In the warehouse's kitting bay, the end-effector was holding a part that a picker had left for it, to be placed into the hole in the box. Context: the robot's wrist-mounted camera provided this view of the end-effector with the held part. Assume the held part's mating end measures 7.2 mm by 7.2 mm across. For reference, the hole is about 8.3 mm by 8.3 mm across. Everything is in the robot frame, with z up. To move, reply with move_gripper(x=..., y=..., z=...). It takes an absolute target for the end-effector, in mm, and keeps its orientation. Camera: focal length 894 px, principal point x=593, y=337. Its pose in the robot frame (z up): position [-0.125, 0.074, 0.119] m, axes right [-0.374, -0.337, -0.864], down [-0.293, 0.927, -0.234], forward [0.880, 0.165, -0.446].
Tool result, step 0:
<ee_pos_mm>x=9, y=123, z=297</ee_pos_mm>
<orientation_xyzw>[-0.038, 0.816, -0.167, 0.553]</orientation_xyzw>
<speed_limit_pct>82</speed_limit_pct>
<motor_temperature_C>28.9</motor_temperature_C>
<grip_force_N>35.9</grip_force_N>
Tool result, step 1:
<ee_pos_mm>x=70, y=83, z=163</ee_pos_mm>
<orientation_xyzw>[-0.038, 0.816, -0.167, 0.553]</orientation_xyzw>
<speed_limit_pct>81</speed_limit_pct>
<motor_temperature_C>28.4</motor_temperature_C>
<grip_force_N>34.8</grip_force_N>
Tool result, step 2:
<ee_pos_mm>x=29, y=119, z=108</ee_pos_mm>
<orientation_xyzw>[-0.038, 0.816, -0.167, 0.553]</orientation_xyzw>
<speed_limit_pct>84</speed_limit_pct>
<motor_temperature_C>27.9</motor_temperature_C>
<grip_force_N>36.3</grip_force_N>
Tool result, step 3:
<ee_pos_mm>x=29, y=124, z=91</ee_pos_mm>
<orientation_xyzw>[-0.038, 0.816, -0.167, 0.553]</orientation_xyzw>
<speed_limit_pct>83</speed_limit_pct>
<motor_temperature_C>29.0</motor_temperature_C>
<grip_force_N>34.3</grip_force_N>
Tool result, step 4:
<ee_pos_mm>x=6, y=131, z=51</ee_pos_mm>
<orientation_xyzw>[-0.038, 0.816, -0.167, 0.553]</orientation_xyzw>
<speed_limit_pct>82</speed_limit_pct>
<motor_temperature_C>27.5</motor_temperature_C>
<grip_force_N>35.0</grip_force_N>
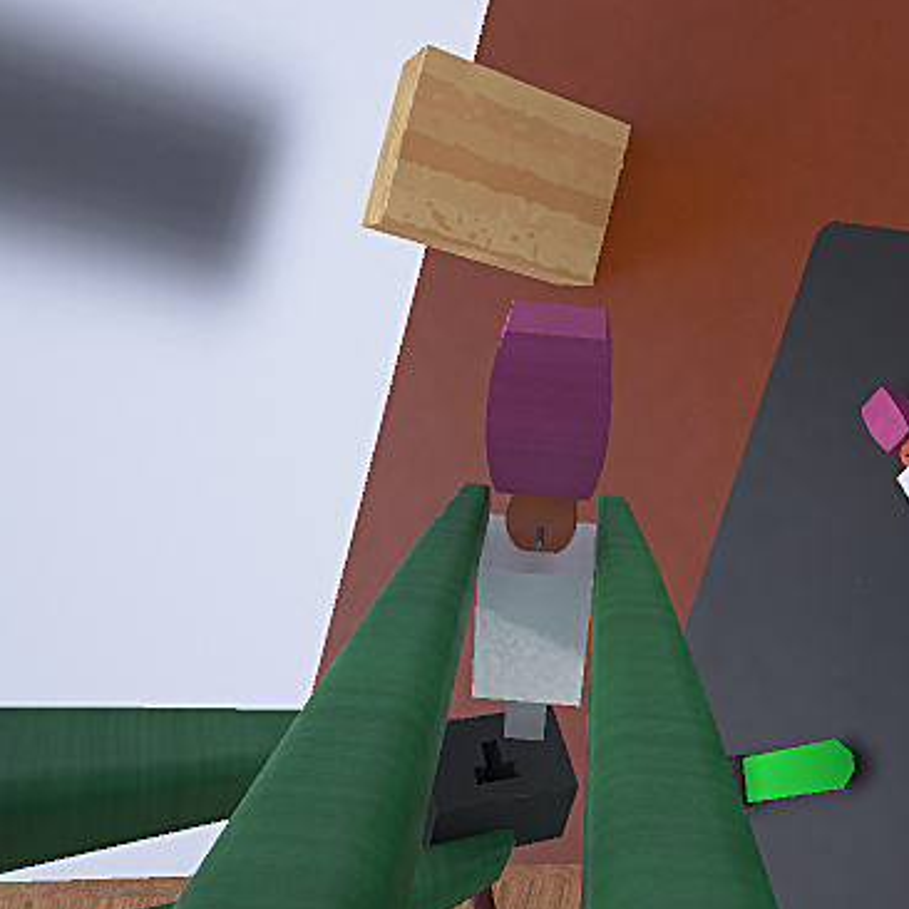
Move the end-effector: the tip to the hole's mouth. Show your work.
Now at x=6, y=131, z=51
Move by x=2, y=10, z=2
x: 6 + 2 = 8
y: 131 + 10 = 141
z: 51 + 2 = 53
=> move_gripper(x=8, y=141, z=53)

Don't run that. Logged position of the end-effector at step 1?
x=70, y=83, z=163

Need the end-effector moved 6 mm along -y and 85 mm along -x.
move_gripper(x=-79, y=125, z=51)
